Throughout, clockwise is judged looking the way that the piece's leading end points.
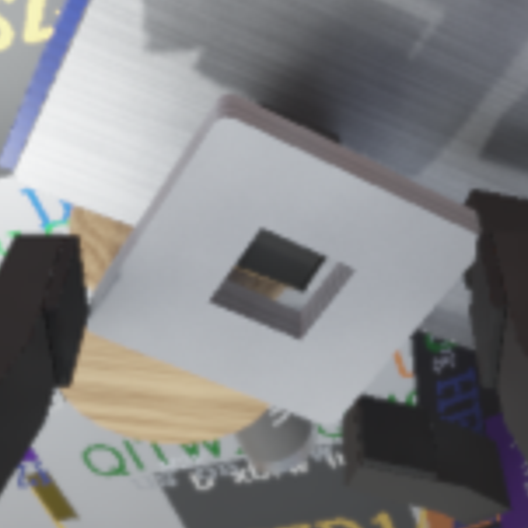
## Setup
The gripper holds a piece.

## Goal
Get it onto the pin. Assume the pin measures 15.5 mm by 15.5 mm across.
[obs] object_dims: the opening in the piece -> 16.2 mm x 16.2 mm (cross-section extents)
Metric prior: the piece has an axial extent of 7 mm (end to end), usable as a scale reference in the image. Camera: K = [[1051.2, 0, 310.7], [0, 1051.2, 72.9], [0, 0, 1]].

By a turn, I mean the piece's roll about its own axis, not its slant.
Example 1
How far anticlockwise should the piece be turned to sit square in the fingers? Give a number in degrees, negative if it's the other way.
31.0
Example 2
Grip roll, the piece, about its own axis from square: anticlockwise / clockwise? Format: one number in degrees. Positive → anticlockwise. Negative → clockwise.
-31.0
